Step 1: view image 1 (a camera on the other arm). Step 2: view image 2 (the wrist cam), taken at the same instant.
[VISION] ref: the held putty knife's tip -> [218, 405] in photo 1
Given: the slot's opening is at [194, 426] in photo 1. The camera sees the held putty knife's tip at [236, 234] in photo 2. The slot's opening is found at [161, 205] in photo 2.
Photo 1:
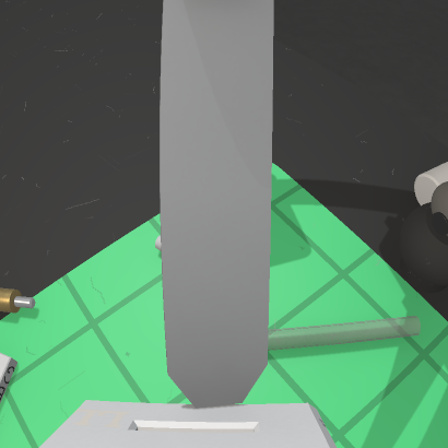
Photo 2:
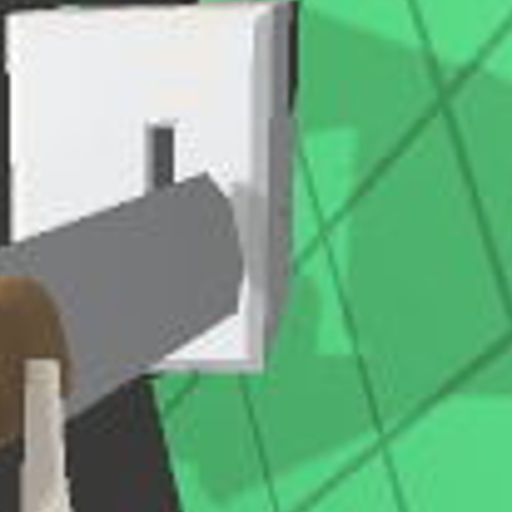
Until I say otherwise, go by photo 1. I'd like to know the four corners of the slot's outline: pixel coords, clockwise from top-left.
[137, 422], [253, 423], [254, 430], [133, 428]
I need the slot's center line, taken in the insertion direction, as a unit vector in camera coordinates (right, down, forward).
[0.00, 1.00, 0.04]
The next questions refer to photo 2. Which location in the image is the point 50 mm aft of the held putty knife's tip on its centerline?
[101, 301]
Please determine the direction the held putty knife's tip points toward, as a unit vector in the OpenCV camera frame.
[0.43, -0.32, 0.84]
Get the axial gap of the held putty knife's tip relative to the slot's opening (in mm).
0.4 mm
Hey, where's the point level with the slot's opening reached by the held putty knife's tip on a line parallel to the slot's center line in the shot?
[236, 234]
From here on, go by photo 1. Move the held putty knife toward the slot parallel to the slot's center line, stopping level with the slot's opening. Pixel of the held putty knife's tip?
[219, 407]
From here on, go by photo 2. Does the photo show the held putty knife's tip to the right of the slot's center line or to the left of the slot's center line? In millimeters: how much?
Right, 10.4 mm
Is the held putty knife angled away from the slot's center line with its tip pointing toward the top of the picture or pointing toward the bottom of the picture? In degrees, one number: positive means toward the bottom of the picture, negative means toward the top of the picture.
-1
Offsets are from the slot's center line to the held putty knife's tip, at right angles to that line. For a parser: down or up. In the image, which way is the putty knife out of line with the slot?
down
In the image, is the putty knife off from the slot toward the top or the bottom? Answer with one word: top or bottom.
bottom
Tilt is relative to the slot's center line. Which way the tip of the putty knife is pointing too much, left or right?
It points too much to the right.
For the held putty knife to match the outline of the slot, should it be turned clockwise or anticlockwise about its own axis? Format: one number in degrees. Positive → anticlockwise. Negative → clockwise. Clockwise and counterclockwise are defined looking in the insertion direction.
-14
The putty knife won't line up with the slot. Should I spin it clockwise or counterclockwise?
Spin it 14° clockwise.
